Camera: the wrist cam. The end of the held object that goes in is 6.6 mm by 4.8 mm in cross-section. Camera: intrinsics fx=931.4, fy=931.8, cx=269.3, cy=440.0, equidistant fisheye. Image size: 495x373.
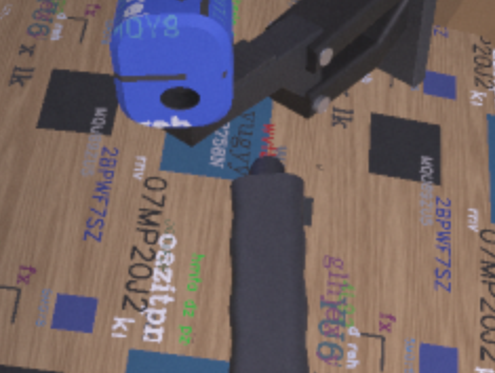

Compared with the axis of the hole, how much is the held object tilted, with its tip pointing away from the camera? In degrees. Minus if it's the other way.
-11

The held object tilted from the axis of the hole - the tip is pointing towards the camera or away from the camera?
Towards

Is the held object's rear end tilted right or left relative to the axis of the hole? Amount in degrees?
1° right
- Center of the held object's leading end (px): (267, 161)
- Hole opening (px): (180, 98)
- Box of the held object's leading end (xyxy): [253, 156, 280, 167]
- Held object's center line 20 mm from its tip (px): (268, 258)
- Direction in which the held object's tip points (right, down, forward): [-0.01, -0.95, 0.30]
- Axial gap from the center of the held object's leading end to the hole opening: 17 mm
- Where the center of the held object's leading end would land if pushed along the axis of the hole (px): (266, 99)
